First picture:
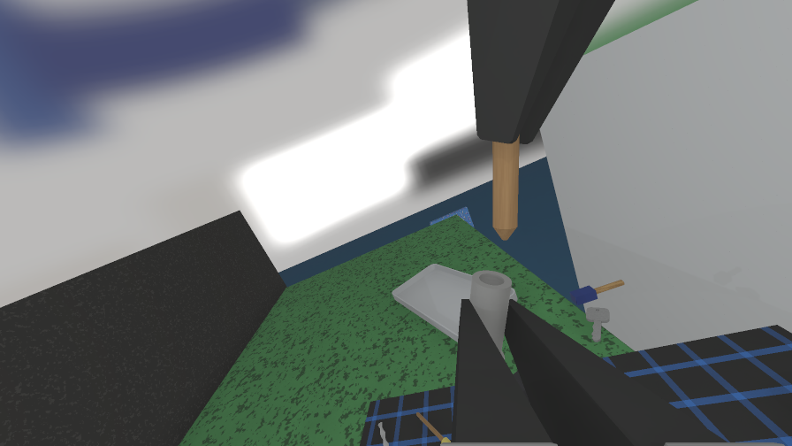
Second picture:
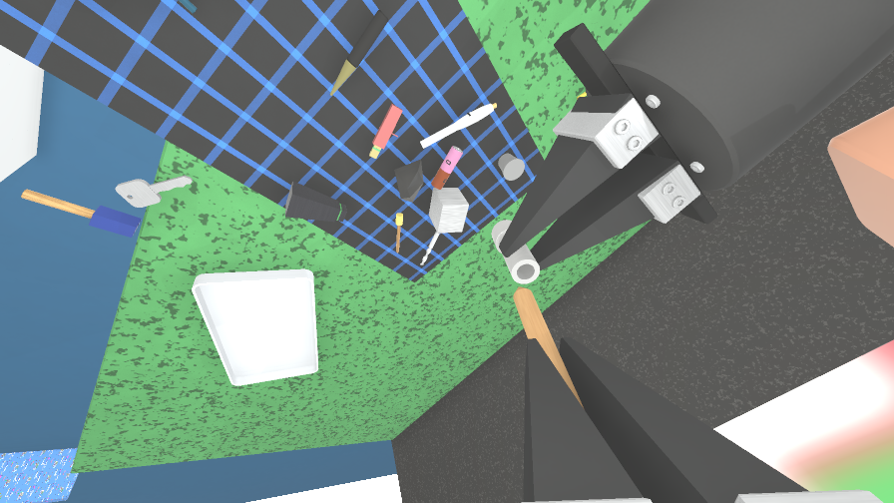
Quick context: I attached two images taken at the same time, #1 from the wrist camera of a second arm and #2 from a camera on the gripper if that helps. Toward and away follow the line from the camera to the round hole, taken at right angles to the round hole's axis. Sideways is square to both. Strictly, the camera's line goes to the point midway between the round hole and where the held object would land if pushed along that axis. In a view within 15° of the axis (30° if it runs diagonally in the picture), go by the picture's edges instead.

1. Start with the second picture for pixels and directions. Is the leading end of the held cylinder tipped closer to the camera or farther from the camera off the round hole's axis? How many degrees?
6.2 deg closer
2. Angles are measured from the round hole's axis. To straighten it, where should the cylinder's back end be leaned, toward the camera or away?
It should be leaned toward the camera.
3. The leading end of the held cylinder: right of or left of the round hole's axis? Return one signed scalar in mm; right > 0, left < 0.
-5.3
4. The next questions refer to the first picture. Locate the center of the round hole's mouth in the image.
(491,279)
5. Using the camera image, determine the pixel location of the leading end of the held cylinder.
(504,239)
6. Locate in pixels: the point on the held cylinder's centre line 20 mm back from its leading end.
(505,179)
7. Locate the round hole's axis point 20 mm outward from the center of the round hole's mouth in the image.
(498,222)
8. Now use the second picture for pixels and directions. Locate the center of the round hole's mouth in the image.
(525,271)
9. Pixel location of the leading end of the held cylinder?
(519,288)
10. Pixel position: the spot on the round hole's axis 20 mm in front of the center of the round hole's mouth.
(539,298)
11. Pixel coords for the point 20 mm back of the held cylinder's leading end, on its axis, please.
(534,324)
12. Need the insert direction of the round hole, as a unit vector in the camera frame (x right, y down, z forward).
[-0.05, -0.47, 0.88]
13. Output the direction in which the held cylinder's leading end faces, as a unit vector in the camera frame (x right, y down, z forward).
[-0.08, -0.56, 0.82]
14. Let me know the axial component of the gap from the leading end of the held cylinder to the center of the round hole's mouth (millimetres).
12.8
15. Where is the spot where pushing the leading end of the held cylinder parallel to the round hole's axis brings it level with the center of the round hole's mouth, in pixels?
(512,272)
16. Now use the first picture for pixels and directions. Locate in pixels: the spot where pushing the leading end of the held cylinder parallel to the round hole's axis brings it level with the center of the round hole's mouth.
(500,273)
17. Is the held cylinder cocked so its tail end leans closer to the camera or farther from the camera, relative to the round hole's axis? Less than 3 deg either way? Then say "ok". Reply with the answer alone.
ok
